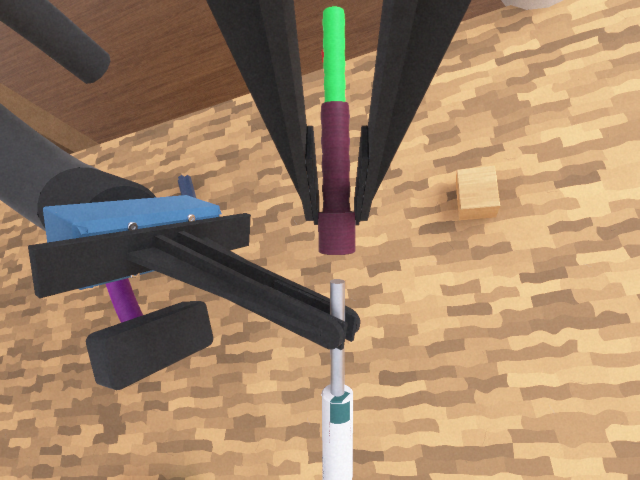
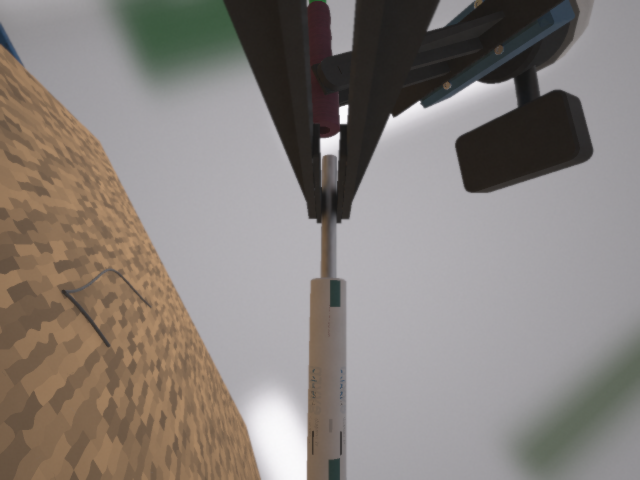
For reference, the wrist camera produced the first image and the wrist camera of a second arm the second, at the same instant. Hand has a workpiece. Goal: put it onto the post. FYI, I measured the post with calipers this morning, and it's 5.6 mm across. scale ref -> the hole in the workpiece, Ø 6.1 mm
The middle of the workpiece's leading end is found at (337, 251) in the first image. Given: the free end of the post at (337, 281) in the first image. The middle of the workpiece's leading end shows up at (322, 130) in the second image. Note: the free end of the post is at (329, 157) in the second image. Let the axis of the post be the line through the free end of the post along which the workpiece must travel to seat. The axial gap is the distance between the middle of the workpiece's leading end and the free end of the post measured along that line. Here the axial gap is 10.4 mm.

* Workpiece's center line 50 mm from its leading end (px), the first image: (335, 112)
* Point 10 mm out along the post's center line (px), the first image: (337, 255)
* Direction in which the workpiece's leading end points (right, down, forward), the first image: [0.02, 0.99, 0.16]
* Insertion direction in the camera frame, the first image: [0.01, 0.98, 0.22]
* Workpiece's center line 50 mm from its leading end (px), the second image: (318, 16)
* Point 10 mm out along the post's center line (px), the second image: (329, 134)
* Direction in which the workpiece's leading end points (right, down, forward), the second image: [0.03, 0.98, -0.17]
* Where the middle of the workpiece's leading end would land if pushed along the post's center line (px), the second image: (322, 155)
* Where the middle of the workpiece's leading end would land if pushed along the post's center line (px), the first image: (337, 278)

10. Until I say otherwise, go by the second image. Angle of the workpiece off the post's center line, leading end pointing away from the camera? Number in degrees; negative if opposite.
3

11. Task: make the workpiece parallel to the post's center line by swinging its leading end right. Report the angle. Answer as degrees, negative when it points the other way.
-3

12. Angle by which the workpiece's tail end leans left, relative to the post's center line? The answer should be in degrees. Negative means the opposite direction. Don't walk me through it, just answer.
3

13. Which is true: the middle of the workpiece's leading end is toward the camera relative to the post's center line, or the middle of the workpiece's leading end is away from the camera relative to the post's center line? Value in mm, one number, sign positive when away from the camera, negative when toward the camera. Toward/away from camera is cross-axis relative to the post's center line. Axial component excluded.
-2.0

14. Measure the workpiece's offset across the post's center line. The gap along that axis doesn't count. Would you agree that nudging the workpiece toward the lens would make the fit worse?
Yes

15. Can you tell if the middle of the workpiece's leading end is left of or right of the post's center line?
Left

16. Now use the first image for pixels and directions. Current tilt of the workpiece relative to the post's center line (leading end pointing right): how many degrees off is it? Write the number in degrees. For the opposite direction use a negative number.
1
